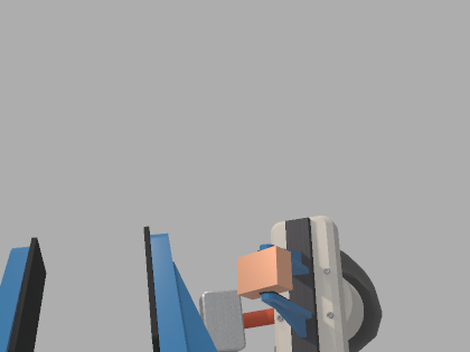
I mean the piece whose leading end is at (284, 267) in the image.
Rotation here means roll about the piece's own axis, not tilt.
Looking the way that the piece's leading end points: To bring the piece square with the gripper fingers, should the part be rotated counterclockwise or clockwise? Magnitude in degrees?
clockwise, 4°
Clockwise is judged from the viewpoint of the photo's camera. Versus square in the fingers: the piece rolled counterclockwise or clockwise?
clockwise
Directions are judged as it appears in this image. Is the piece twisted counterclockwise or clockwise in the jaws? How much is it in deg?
clockwise, 4°
